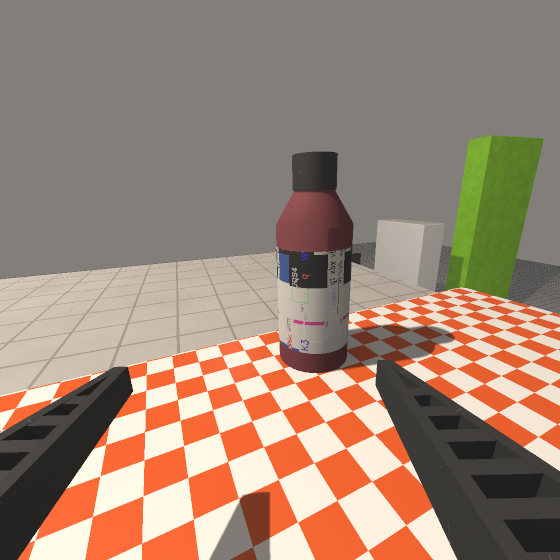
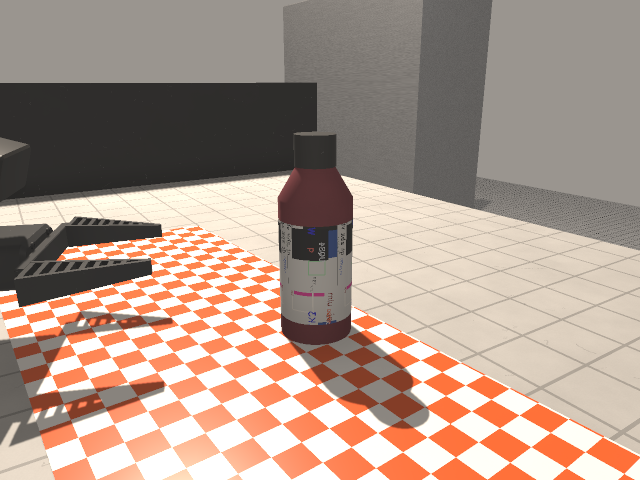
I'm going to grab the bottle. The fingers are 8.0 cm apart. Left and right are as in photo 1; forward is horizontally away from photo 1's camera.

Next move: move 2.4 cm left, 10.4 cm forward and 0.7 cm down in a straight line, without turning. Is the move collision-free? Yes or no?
No
